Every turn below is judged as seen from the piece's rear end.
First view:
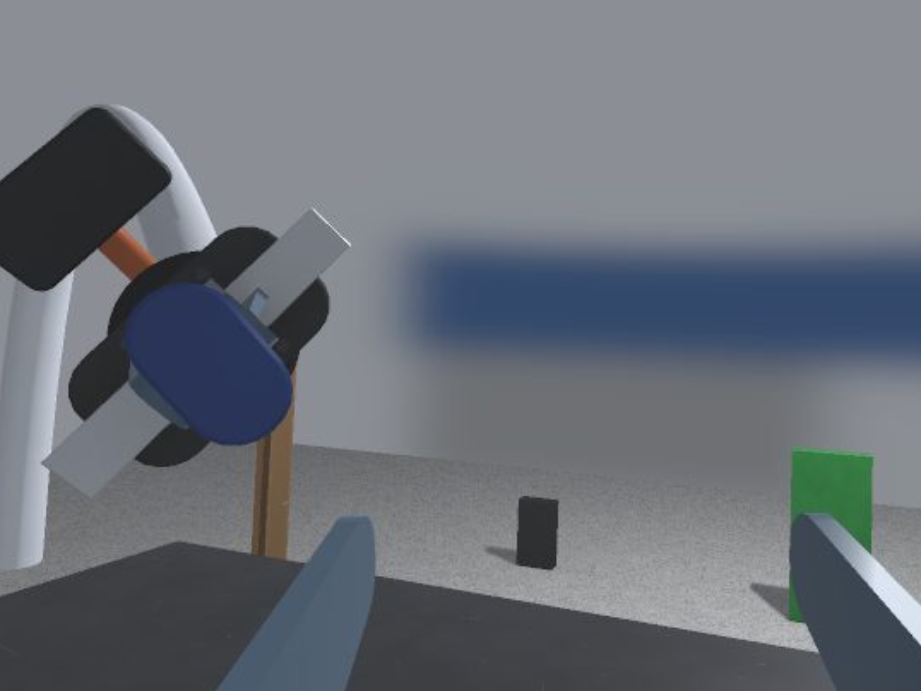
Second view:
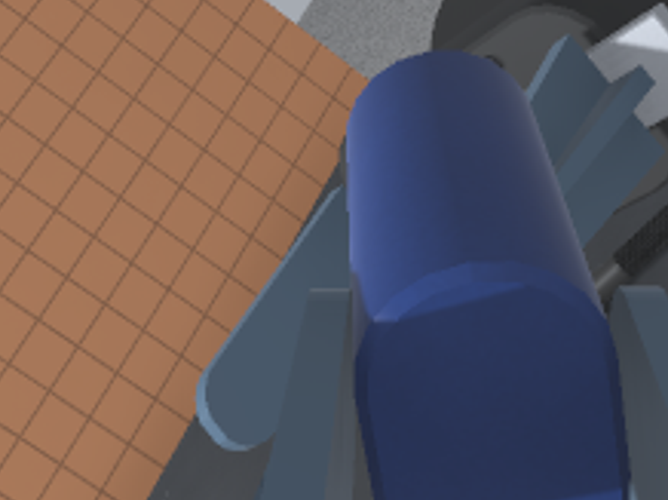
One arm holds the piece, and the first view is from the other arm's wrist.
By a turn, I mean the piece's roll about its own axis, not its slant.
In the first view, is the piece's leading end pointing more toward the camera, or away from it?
toward

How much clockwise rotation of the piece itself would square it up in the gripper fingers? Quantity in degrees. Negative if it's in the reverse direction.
7.3

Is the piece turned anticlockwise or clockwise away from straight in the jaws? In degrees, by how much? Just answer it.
anticlockwise, 7.3°
